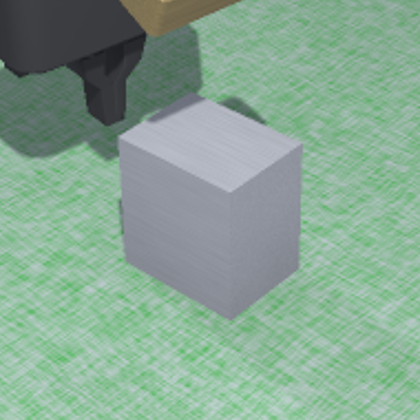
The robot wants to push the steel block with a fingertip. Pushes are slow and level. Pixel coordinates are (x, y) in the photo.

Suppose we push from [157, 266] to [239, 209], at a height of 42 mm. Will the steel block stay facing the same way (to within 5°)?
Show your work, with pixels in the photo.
In the photo, it goes mostly right.
The center of mass is at [210, 204]. Projected to the push's height, it's at [210, 189].
The push's line passes below the center of mass.
Pushing right, below the center of mass, turns it counterclockwise.
Answer: No
